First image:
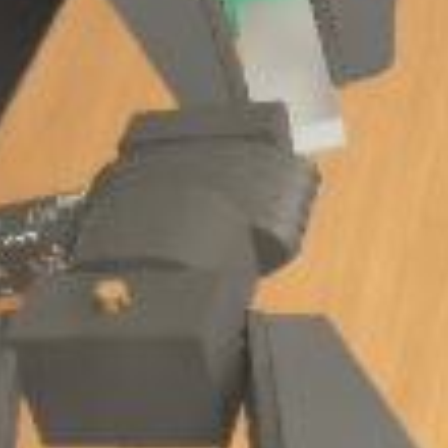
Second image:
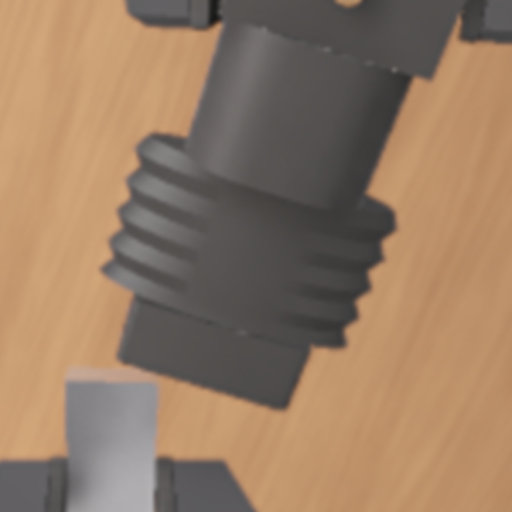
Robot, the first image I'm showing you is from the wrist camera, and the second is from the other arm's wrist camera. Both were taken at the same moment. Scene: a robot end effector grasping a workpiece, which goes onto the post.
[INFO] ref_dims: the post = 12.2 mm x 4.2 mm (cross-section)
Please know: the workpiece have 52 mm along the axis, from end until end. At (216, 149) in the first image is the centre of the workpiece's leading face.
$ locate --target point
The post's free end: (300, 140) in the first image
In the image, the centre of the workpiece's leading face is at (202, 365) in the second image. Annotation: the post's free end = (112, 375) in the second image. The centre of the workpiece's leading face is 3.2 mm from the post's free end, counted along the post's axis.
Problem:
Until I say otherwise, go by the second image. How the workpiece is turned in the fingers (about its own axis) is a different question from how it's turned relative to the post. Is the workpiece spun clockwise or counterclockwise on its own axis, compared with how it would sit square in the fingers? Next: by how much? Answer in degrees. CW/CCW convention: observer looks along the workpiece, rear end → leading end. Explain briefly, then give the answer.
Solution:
Across its leading end, its midline runs from (119, 340) to (285, 390)
Square in the fingers, that would run from (123, 333) to (283, 398)
So it's rolled about 13° counterclockwise
=> Counterclockwise, 13°

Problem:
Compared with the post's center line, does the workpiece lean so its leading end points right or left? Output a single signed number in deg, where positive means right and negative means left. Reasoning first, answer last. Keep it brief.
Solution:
Leading end at (202, 365)
30 mm back along its center line: (286, 132)
If it were straight, that would be at (216, 121)
The difference has a component of 70.9 px right
At about 8.92 px/mm, that's 70.9 / 8.92 = 7.9 mm
Its rear end leans asin(7.9 / 30) = 15° that way, so its leading end points left
=> -15

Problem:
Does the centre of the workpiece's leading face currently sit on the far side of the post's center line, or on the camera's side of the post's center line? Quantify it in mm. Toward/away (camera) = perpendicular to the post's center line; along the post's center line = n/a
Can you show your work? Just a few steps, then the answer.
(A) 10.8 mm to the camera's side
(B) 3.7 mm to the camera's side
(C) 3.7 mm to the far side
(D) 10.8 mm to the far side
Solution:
The second image: leading end at (202, 365), post at (112, 375)
The first image: leading end at (216, 149), post at (300, 140)
Let g be the gap along the axis, d the offset away from the second image's camera, and s the offset to the right in the second image
s ≈ 11.6 mm
In the second image it looks 1.2 mm out along the axis: 0.91 g + 0.41 d - 0.02 s = 1.2
In the first image it looks -1.6 mm out along the axis: 0.48 g + 0.88 d + 0.01 s = -1.6
Solving: g = 3.3 mm, d = -3.7 mm
=> B

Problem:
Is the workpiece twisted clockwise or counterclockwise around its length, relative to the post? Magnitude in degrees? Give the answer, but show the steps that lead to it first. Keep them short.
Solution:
Across its leading end, its midline runs from (119, 340) to (285, 390)
Matched to the post, that would run from (119, 341) to (285, 389)
So it's rolled about 2° clockwise
=> Clockwise, 2°

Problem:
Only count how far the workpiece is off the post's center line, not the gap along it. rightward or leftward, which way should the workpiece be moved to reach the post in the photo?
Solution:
leftward
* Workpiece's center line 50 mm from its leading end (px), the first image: (121, 382)
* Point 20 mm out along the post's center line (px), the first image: (316, 213)
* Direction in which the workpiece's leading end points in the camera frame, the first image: [0.27, -0.65, 0.71]
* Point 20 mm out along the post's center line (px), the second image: (113, 225)
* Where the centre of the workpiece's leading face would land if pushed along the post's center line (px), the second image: (201, 389)
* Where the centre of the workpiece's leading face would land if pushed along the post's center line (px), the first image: (214, 138)

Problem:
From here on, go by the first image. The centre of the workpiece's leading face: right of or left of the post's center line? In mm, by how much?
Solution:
Left, 11.9 mm

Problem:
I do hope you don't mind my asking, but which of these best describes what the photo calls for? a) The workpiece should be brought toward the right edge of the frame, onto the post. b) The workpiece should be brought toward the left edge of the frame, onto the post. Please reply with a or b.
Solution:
a

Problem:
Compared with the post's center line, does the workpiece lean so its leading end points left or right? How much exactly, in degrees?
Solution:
Right, 15°
